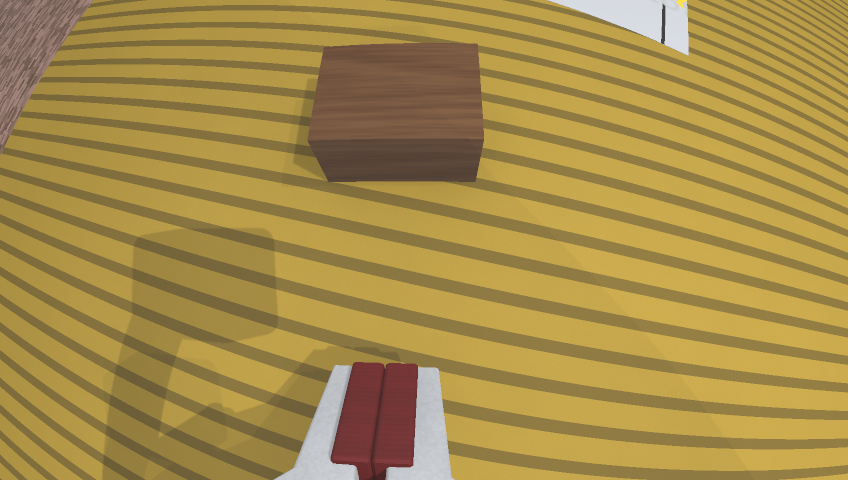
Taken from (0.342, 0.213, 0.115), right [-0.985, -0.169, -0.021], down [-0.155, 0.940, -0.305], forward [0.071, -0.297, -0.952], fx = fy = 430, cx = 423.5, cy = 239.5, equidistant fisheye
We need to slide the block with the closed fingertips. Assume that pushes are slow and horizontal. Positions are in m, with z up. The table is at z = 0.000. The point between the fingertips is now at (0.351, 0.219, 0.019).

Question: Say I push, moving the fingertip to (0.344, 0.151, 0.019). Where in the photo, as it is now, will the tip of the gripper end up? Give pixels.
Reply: (464, 126)

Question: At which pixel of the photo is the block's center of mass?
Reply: (400, 112)

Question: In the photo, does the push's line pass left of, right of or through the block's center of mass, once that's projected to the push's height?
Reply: Right of it

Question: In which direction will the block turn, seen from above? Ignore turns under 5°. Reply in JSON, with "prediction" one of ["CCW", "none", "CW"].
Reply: {"prediction": "CCW"}

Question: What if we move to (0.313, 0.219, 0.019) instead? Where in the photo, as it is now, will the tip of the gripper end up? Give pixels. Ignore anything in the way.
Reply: (555, 414)
